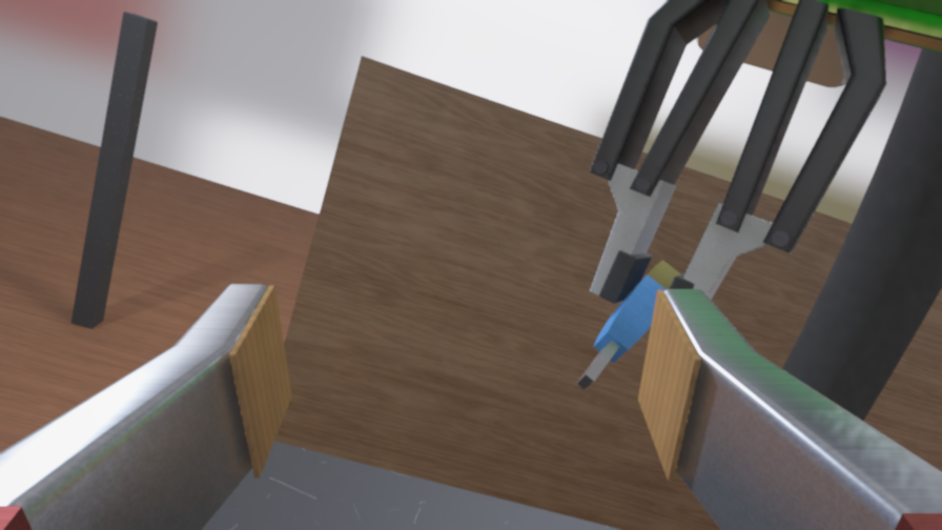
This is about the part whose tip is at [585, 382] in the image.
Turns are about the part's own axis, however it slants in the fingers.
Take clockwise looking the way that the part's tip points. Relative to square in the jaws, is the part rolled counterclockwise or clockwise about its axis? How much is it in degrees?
Counterclockwise, 19°
